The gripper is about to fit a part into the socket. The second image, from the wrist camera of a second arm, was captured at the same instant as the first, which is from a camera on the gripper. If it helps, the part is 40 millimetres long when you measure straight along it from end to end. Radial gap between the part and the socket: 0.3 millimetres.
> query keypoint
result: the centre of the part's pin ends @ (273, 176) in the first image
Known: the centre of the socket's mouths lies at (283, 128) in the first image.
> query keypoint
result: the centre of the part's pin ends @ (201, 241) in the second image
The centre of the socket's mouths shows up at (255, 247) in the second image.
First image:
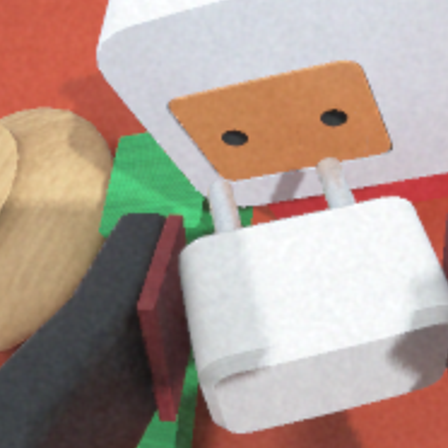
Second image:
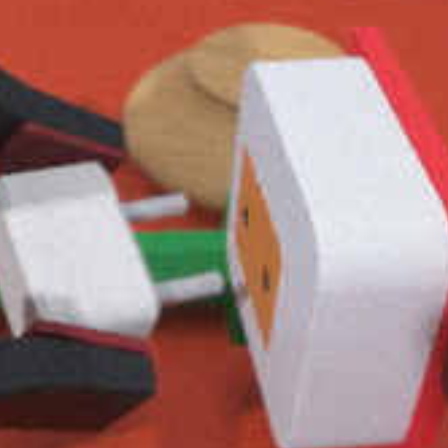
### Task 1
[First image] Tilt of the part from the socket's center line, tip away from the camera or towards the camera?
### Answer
away

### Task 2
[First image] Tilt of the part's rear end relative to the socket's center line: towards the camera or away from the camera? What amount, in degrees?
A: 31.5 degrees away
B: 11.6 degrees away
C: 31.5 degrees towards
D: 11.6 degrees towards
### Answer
D

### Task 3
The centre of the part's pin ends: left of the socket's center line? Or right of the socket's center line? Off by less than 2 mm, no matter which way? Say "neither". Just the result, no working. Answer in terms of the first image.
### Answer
neither

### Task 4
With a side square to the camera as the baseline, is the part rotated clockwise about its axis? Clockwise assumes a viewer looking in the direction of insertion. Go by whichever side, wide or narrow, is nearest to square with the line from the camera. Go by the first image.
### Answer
yes

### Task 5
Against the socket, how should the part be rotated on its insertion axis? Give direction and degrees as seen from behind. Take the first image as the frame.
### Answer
Anticlockwise 17.1°

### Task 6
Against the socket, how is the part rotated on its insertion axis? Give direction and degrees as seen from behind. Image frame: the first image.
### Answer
Clockwise 17.1°

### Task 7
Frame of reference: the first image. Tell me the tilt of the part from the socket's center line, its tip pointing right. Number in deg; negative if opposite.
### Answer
-13.4

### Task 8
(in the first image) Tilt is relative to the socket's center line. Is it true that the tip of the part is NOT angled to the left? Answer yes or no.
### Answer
no
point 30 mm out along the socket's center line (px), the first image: (280, 280)
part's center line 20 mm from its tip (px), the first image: (301, 267)
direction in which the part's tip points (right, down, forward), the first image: [-0.25, -0.71, 0.65]
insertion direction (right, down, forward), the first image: [-0.01, -0.85, 0.52]
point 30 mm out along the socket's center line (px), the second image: (107, 256)
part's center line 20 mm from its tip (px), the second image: (110, 259)
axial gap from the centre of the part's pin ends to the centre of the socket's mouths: 11 mm
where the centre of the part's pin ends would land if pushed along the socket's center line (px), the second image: (254, 238)
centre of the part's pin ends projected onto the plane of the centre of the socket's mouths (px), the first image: (274, 125)
